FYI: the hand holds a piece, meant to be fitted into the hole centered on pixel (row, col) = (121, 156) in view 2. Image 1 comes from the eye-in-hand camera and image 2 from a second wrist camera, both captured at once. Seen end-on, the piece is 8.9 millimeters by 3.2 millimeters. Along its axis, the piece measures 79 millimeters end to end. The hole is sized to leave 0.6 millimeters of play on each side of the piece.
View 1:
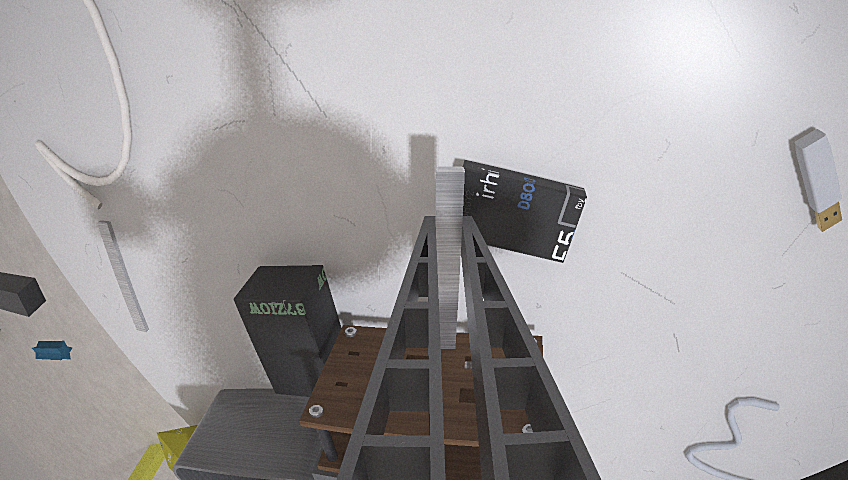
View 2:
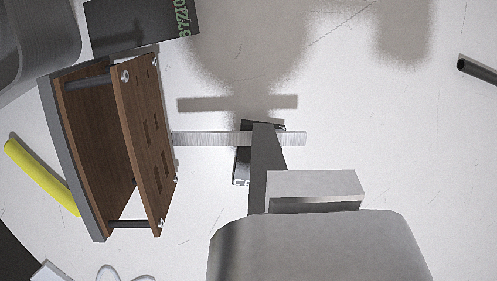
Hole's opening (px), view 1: (417, 358)
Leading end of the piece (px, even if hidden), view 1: (444, 347)
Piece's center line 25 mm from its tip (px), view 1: (446, 301)
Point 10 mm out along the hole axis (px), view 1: (416, 341)
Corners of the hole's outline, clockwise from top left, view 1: (407, 354), (430, 356), (428, 363), (405, 361)
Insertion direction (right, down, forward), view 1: [0.07, 0.87, 0.50]
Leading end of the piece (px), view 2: (172, 138)
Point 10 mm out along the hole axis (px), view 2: (172, 119)
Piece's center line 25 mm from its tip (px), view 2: (213, 138)
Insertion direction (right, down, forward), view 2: [-1.00, 0.08, -0.01]
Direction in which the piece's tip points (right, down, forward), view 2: [-1.00, 0.00, 0.00]
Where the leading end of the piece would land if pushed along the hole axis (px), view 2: (159, 139)
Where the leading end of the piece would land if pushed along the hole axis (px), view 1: (445, 361)

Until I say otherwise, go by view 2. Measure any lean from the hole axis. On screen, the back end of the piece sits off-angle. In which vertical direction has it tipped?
Down

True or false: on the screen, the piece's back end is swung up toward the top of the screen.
False

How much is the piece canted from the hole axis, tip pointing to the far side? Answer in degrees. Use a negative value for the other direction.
0.9

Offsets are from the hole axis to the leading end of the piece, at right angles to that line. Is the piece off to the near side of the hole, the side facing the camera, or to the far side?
far

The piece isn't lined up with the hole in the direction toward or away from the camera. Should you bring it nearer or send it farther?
Nearer

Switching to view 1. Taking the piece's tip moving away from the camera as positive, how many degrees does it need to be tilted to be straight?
-3.3°

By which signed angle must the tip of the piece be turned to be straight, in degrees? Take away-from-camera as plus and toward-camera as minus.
-3.3°
